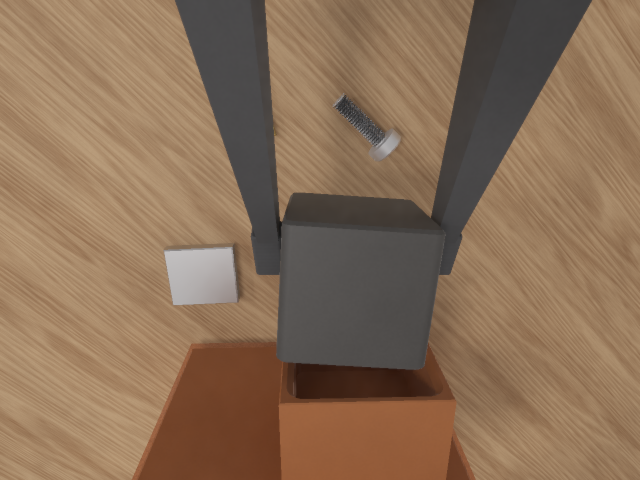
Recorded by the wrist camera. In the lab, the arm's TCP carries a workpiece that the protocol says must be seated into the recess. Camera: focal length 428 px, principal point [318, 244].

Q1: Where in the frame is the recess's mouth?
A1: [357, 350]
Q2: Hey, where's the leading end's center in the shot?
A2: [346, 330]
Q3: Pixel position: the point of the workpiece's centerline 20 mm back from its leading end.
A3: [351, 274]
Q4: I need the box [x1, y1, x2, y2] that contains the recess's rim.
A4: [292, 317, 439, 394]
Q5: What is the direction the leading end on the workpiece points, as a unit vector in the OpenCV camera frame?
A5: [-0.07, 0.95, 0.29]
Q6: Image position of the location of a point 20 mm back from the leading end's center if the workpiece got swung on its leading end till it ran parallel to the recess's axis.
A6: [347, 275]
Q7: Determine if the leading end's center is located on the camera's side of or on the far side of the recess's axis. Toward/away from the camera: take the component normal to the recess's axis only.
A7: Camera's side
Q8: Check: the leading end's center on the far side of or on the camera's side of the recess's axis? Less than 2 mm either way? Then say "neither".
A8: Camera's side
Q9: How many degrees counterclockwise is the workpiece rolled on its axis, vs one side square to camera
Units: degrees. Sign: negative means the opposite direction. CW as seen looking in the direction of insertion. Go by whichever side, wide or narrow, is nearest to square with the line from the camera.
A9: 6
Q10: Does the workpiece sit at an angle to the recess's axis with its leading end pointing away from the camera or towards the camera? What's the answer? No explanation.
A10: Towards
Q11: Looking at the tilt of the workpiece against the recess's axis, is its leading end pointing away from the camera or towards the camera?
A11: Towards
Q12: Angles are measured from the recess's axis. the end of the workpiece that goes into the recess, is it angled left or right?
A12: left
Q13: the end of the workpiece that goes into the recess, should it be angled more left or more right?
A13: right
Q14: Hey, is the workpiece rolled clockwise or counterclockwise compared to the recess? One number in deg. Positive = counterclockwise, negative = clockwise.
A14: -2
